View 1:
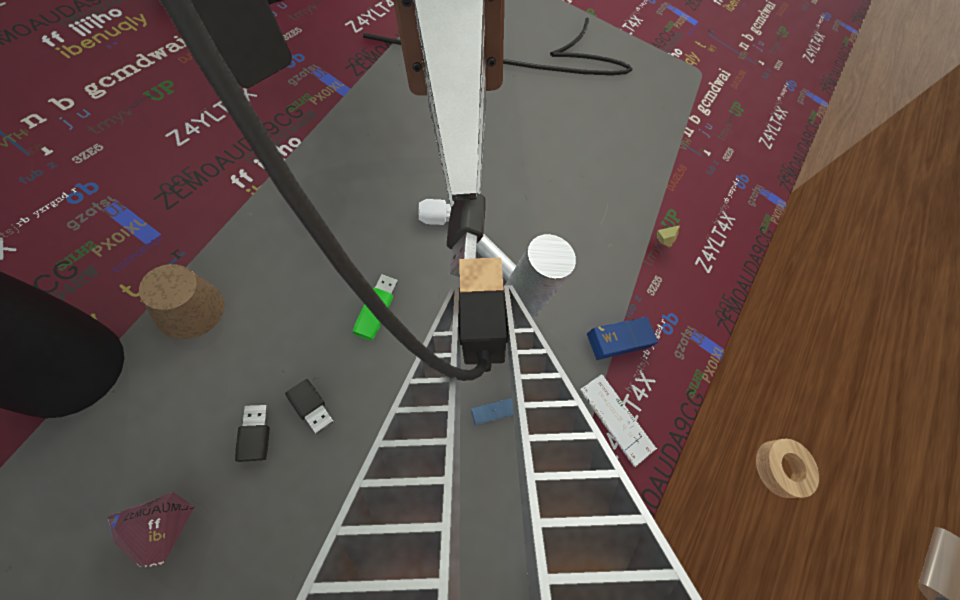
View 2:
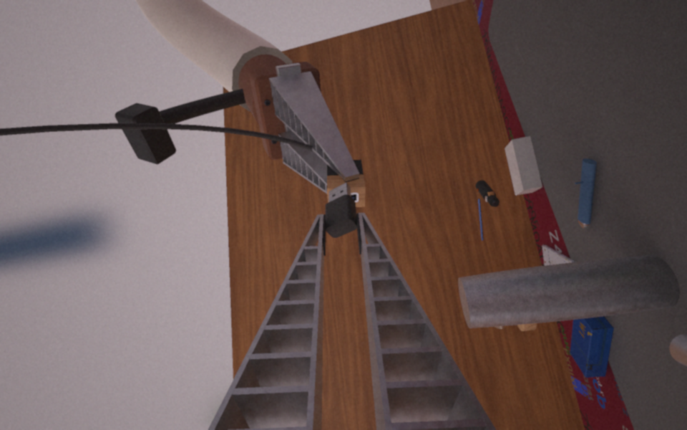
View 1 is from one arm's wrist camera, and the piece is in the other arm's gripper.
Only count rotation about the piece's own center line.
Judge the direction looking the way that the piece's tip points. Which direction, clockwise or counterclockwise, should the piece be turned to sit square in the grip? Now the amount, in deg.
30 deg clockwise

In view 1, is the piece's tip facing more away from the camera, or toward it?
toward

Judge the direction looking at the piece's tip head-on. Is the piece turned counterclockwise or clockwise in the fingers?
clockwise

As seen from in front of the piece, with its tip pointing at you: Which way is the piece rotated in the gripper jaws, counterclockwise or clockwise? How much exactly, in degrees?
30 deg clockwise
